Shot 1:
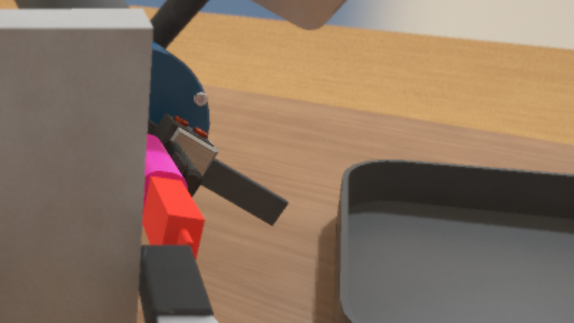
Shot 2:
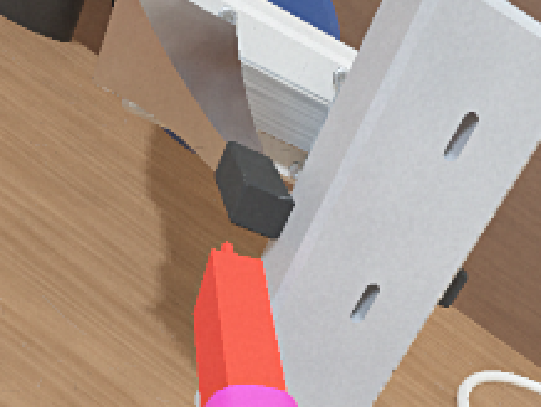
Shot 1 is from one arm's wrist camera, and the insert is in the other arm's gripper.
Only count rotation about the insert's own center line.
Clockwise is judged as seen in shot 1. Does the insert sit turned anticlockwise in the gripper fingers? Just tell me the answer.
Yes
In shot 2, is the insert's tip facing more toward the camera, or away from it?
Away
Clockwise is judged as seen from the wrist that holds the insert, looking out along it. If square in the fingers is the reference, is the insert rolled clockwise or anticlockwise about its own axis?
Clockwise
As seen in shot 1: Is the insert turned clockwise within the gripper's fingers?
No
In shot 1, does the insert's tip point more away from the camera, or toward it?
Toward
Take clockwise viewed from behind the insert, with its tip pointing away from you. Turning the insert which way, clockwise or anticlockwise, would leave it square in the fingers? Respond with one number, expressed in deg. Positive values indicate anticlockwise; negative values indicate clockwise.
22
